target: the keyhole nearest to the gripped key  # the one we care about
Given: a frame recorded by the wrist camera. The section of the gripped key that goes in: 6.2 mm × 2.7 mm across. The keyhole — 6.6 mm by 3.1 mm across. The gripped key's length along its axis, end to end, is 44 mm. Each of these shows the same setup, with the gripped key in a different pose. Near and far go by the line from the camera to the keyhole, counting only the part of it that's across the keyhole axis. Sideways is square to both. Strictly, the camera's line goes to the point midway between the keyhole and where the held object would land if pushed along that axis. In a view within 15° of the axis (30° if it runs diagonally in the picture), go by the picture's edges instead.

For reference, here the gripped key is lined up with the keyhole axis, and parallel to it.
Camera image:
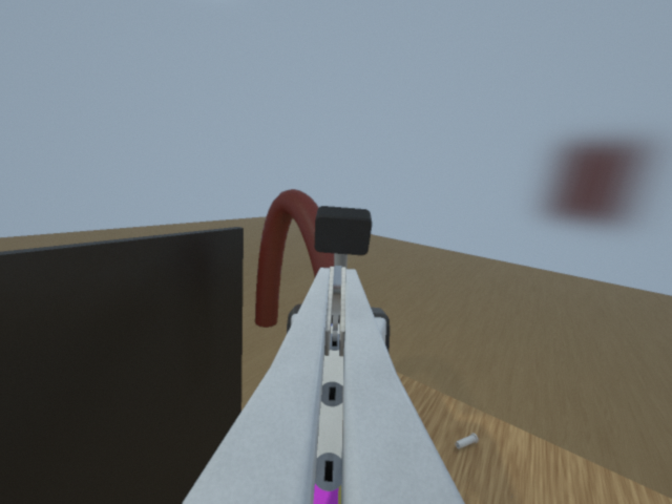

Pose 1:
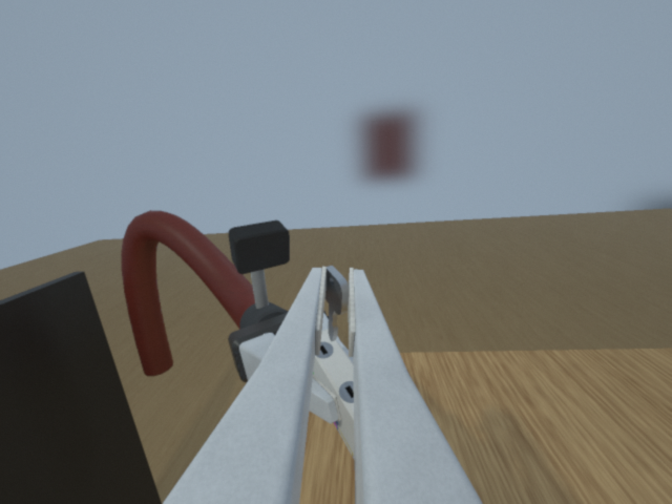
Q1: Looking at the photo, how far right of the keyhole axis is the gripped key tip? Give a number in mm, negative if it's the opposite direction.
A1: 5.2
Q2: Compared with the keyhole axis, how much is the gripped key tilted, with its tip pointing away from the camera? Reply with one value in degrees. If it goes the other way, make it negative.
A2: -1
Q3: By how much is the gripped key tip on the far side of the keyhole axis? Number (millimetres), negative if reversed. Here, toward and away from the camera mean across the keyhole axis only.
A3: -8.5

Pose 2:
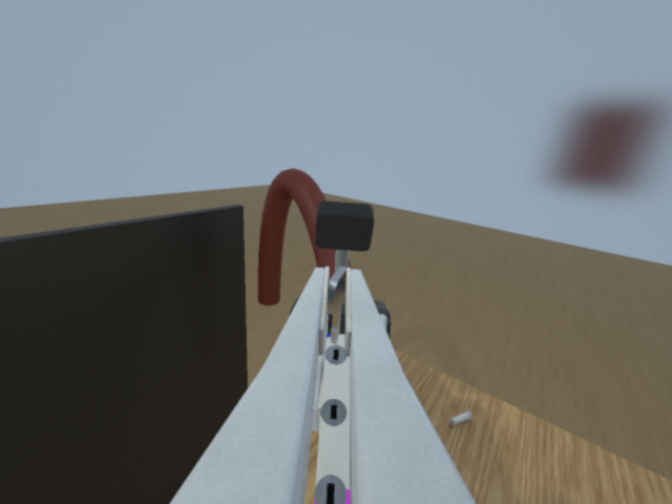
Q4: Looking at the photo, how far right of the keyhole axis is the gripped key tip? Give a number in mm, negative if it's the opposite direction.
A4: -1.3
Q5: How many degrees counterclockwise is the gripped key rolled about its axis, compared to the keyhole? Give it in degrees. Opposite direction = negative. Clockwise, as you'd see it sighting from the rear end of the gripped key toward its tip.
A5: -21
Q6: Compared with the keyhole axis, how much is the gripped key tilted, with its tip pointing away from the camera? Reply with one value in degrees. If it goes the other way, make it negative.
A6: -9
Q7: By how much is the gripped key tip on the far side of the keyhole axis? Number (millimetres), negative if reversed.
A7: 1.0

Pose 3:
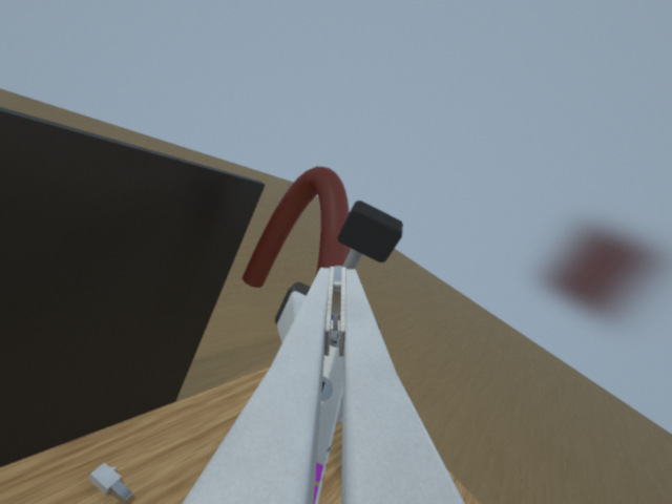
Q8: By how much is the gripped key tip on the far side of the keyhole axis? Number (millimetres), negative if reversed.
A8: -1.9

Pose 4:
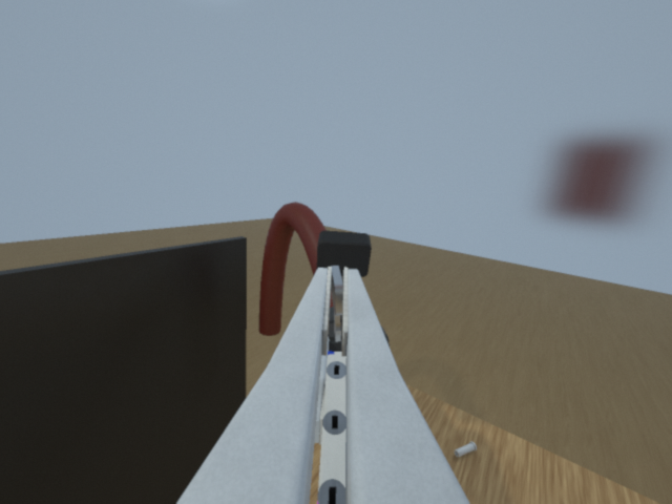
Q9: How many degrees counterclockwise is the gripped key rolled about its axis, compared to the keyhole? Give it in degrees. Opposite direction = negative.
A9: 10
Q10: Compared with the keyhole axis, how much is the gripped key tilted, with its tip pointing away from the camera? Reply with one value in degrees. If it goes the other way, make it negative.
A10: 0
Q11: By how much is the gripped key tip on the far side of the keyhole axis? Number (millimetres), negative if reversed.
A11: -1.3

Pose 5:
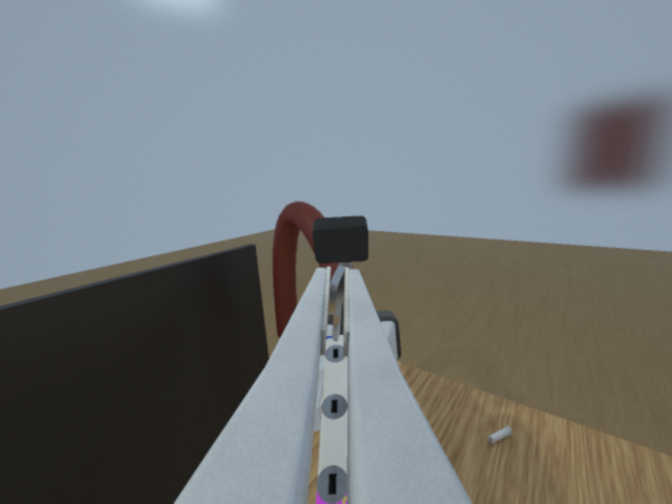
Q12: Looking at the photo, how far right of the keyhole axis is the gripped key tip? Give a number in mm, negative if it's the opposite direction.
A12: 1.1
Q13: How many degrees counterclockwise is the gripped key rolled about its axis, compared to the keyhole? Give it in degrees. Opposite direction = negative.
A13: -15
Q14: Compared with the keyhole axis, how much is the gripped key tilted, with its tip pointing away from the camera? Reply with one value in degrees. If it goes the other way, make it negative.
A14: 1
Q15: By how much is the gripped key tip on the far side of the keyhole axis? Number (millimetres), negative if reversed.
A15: 0.6

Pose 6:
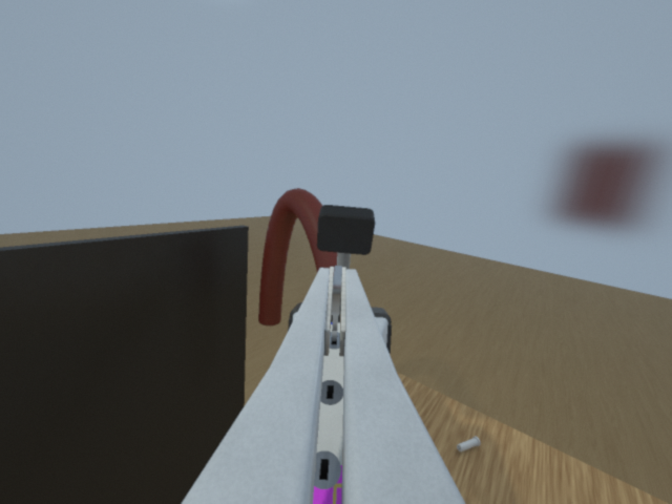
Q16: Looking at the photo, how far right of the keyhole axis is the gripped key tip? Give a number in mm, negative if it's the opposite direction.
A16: 0.0
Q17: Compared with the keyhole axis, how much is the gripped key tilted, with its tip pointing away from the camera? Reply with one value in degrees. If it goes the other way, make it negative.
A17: 0
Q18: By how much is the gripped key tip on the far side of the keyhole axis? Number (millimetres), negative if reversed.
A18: 0.0

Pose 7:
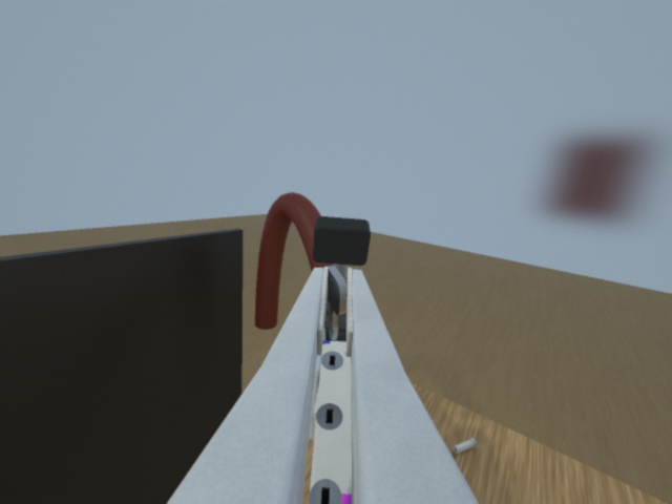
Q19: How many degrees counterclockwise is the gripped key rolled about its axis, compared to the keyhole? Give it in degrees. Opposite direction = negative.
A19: 25
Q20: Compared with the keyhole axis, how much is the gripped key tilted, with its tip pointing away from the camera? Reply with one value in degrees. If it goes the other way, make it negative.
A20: 0
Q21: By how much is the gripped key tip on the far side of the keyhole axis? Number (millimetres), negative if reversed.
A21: 5.3
